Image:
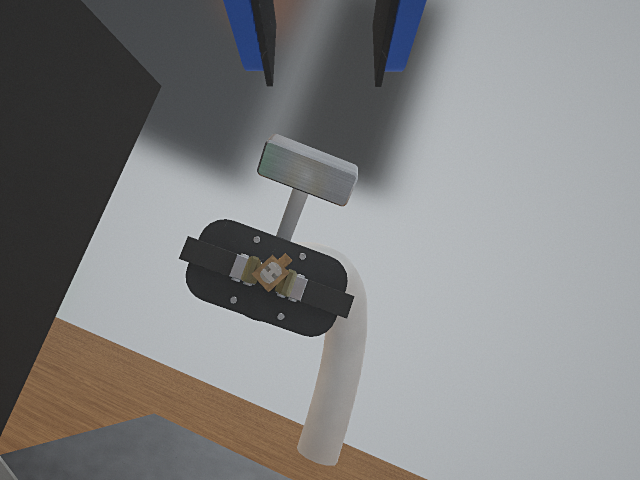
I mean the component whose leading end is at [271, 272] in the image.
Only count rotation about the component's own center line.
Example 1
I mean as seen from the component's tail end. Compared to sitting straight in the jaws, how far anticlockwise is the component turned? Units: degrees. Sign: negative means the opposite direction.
+27
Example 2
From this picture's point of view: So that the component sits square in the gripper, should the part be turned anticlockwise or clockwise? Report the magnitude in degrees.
Anticlockwise, 27°
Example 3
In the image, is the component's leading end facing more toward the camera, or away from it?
Toward
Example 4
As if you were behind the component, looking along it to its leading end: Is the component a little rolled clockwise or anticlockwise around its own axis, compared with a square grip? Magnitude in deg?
Anticlockwise, 27°
